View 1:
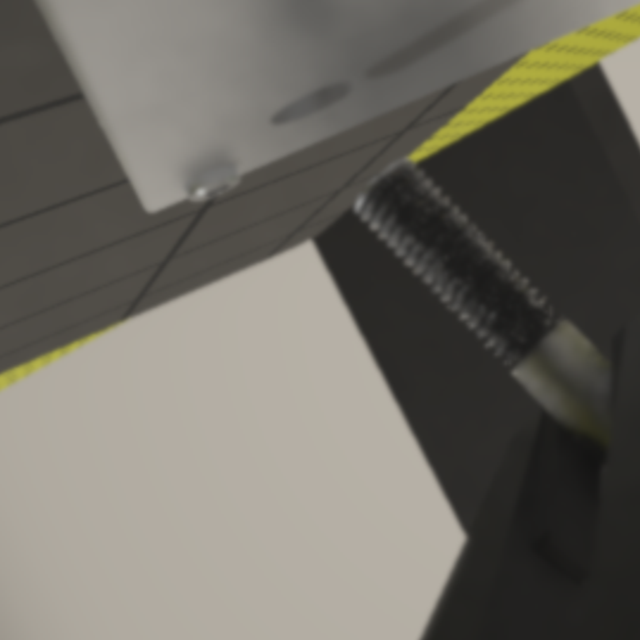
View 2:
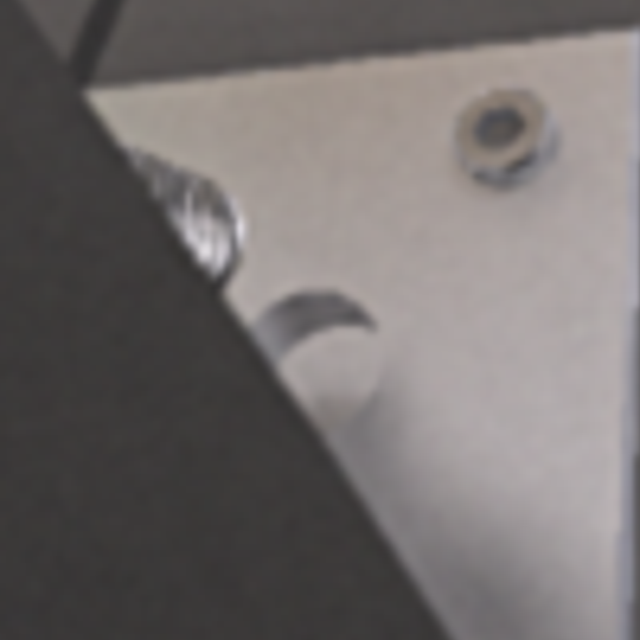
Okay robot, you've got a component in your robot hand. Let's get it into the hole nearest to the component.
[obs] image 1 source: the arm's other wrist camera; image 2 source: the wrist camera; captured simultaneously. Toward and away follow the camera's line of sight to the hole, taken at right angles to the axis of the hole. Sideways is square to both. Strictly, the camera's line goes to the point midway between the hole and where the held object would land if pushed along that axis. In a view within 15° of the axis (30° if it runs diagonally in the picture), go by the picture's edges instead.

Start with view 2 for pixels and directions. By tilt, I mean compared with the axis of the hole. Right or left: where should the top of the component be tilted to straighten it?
right
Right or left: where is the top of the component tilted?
left
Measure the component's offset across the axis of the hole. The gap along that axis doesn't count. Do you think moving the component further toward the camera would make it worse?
No
